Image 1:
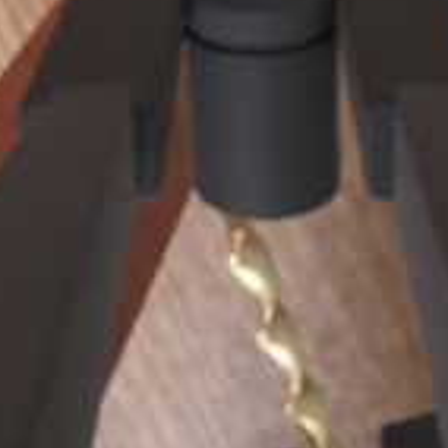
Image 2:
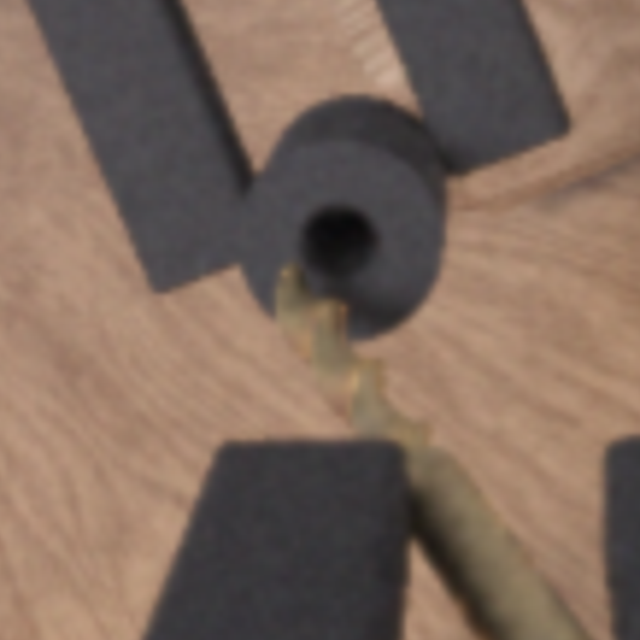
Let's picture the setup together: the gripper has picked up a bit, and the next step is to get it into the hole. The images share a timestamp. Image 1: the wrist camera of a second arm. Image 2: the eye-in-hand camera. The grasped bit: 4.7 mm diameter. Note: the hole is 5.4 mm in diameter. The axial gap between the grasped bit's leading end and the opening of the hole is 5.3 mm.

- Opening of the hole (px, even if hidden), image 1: [266, 180]
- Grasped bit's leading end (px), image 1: [233, 218]
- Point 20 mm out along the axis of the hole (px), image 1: [272, 338]
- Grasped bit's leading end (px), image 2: [293, 292]
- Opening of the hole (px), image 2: [339, 244]
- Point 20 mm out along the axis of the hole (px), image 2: [319, 310]
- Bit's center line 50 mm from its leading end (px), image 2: [485, 571]
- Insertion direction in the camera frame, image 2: [0.07, -0.25, 0.97]
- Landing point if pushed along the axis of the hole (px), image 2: [300, 275]
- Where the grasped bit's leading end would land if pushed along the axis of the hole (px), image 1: [231, 175]
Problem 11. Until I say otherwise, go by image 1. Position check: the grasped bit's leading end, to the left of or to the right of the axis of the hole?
Left
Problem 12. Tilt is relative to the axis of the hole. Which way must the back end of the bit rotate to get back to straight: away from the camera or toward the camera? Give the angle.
Toward the camera, 9°
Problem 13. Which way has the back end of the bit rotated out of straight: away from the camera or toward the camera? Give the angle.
Away from the camera, 9°
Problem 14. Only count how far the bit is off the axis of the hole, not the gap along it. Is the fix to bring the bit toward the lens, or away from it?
Toward the lens, 1.2 mm.
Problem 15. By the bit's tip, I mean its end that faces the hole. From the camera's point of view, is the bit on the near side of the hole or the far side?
The far side.
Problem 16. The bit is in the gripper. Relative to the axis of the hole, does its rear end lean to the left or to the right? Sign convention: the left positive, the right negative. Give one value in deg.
-14
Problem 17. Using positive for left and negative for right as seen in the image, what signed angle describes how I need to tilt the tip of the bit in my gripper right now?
-14°
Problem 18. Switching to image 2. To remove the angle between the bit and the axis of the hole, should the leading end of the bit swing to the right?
Yes
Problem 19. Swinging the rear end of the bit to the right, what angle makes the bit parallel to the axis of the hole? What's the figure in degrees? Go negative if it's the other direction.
-16
